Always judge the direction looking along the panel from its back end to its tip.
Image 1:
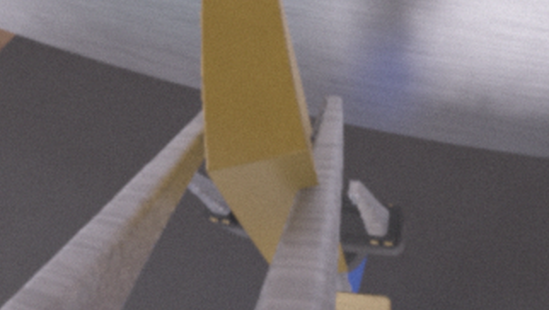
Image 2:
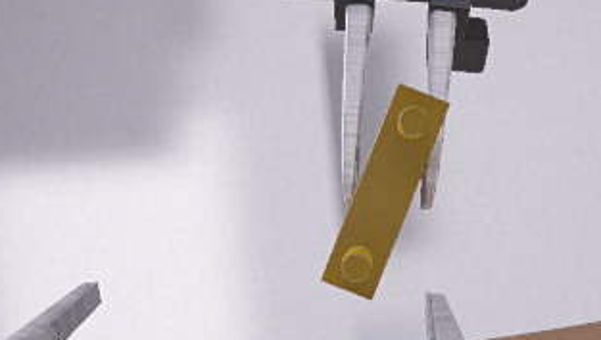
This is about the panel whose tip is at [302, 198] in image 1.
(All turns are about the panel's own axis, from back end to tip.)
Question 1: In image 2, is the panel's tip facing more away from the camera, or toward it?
toward
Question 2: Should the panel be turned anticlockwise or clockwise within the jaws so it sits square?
clockwise
